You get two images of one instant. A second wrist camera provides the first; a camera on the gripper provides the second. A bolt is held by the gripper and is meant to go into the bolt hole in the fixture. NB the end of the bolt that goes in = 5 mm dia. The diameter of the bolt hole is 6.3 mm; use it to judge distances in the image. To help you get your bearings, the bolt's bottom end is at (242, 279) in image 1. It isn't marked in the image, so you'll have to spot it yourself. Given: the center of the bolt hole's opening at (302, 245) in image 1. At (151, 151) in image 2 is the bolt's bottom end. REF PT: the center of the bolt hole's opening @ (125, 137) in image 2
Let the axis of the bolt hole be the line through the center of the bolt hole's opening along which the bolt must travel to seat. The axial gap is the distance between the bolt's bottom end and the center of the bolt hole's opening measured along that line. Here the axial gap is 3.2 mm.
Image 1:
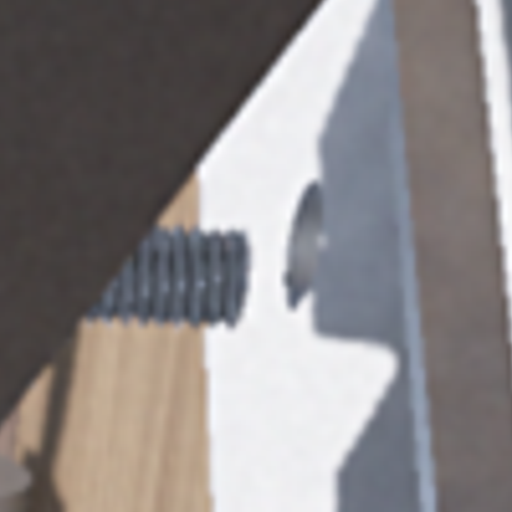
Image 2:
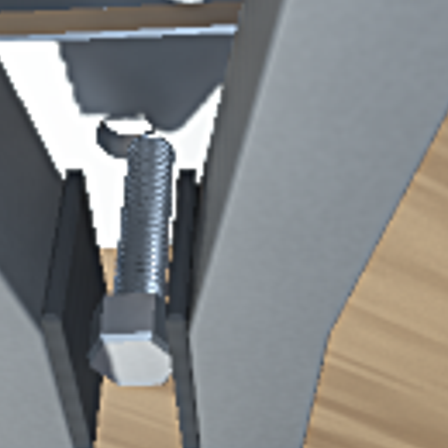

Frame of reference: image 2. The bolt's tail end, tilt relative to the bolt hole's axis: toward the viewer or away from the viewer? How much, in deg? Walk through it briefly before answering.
If it were straight, the bolt would be seen about 41° from end-on
It's seen about 45° from end-on
Its tail end leans 45 - 41 = 4° away from the viewer, so its tip points toward the viewer
So: Away, 4°
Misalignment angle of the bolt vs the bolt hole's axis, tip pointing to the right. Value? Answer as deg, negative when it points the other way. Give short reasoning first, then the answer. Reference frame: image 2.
Tip at (151, 151)
20 mm back along its center line: (138, 309)
If it were straight, that would be at (135, 299)
The difference has a component of 3.8 px to the right
At about 11.14 px/mm, that's 3.8 / 11.14 = 0.3 mm
Its tail end leans asin(0.3 / 20) = 1° that way, so its tip points to the left
So: -1
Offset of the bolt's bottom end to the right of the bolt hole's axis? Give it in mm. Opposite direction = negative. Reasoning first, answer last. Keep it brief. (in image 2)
Tip at (151, 151), bolt hole at (125, 137)
Gap along the axis ≈ 3.2 mm
Pushed straight in, it lands at (153, 130)
Its miss has a component of 27.3 px to the right
Scale that way ≈ 9.85 px/mm
Offset = 27.3 / 9.85 = 2.8 mm
So: +2.8
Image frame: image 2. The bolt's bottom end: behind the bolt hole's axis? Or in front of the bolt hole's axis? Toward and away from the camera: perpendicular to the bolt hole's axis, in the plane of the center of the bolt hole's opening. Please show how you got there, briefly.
Image 2: tip at (151, 151), bolt hole at (125, 137)
Image 1: tip at (242, 279), bolt hole at (302, 245)
Let g be the gap along the axis, d the offset away from image 2's camera, and s the offset to the right in image 2
s ≈ 2.8 mm
In image 2 it looks 0.9 mm out along the axis: 0.65 g + 0.76 d - 0.01 s = 0.9
In image 1 it looks 2.4 mm out along the axis: 0.97 g + 0.22 d - 0.11 s = 2.4
Solving: g = 3.1 mm, d = -1.4 mm
So: In front
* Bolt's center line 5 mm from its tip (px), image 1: (132, 275)
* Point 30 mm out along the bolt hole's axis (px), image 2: (96, 365)
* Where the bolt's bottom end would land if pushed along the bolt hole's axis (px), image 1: (310, 285)
